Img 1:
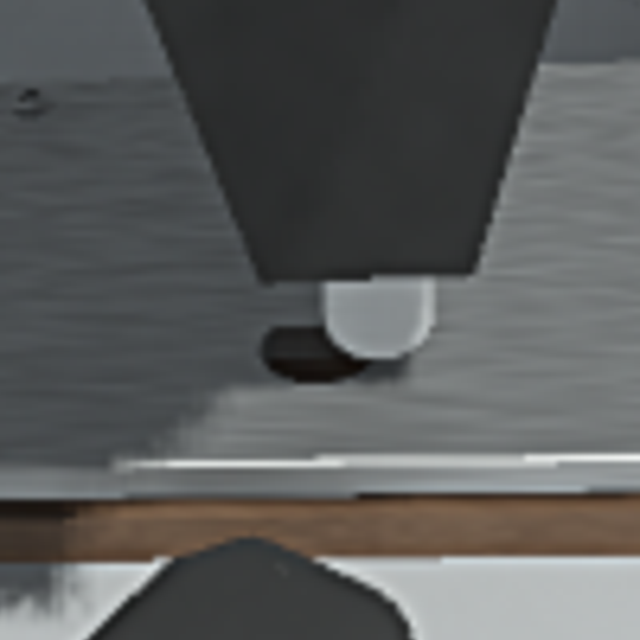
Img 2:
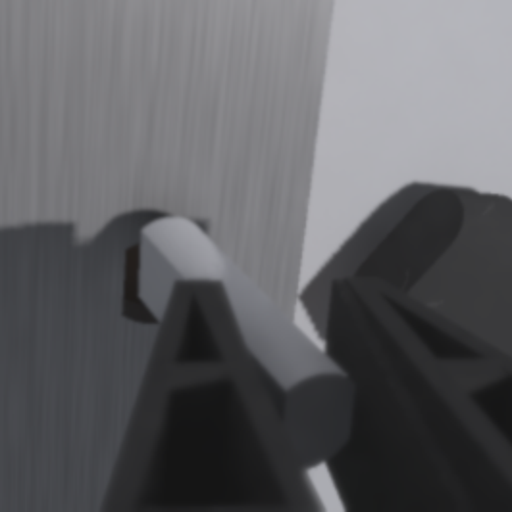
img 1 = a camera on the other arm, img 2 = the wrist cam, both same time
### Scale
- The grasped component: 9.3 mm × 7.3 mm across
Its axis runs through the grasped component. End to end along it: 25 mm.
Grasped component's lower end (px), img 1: [378, 314]
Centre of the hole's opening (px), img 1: [318, 347]
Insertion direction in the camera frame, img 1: [0.08, 0.78, 0.62]
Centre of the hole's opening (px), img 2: [153, 282]
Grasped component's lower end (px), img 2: [163, 258]
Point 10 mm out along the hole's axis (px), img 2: [170, 343]
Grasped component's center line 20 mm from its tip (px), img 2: [276, 383]
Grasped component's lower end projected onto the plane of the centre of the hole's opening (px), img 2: [158, 239]
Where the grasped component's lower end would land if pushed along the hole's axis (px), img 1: [379, 347]
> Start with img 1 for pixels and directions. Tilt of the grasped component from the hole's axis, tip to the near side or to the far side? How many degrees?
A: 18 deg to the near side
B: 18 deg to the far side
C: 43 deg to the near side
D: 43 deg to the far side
B
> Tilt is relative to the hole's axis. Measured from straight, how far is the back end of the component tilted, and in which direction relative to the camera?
18°, toward the camera
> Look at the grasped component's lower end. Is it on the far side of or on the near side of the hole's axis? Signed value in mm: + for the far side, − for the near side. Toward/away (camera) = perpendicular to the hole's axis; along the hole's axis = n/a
-0.4
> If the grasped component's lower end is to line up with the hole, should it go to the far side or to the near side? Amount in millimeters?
Far side, 0.4 mm
